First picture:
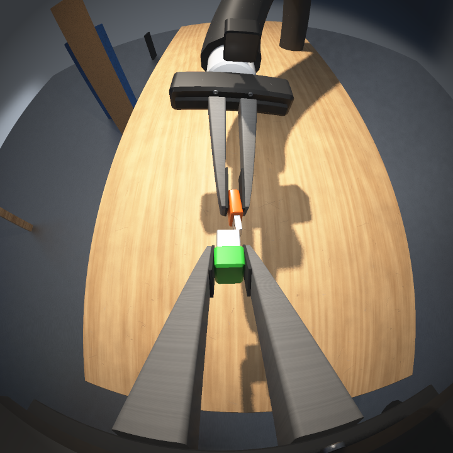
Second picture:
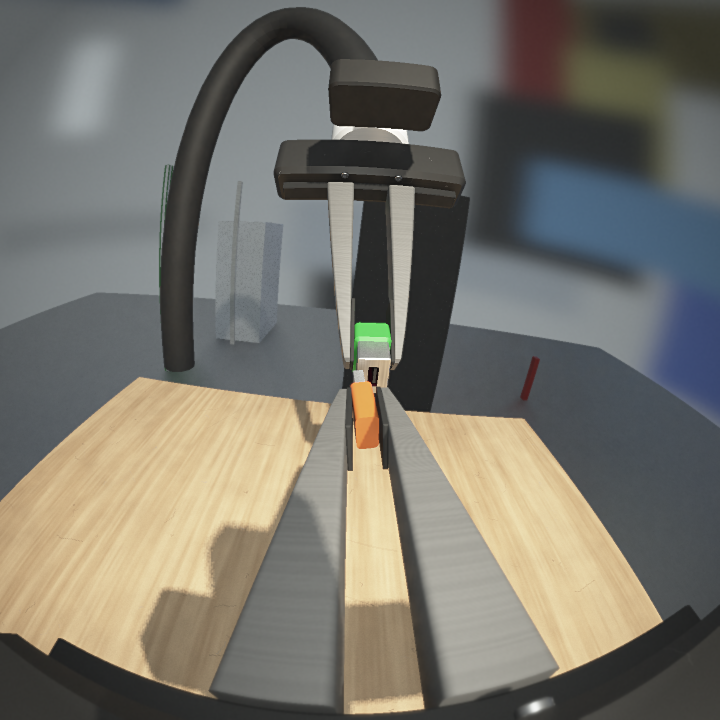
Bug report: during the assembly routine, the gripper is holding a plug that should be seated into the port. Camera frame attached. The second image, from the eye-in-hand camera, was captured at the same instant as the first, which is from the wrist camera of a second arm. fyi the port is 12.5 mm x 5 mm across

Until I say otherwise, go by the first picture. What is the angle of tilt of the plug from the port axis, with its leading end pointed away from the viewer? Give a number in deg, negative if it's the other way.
7
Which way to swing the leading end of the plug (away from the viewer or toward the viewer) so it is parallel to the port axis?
Toward
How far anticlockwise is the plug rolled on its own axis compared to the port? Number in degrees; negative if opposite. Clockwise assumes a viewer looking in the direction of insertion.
4
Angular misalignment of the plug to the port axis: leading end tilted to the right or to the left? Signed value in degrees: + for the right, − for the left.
4
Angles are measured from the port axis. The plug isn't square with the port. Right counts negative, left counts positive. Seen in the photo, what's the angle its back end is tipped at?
4°
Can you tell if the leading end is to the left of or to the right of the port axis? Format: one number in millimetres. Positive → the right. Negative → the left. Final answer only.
7.0
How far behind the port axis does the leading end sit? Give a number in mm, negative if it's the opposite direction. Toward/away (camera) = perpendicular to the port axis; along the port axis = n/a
-0.7
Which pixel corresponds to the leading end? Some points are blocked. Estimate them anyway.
(238, 234)
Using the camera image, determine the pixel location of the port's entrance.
(228, 239)
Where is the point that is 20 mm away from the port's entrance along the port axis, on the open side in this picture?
(227, 217)
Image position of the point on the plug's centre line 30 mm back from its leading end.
(232, 201)
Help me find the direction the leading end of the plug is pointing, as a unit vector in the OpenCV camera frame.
[0.10, 0.83, -0.55]
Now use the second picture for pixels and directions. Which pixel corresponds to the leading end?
(358, 380)
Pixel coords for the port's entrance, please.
(372, 376)
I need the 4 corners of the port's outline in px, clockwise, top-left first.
(368, 367), (379, 367), (376, 386), (366, 386)
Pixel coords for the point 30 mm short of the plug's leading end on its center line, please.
(366, 427)
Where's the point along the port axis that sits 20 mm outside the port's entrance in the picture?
(375, 409)
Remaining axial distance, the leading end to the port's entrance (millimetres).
3.6 mm
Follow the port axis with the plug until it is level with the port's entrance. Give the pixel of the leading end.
(358, 375)
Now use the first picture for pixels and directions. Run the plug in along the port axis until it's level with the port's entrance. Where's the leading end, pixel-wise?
(238, 238)
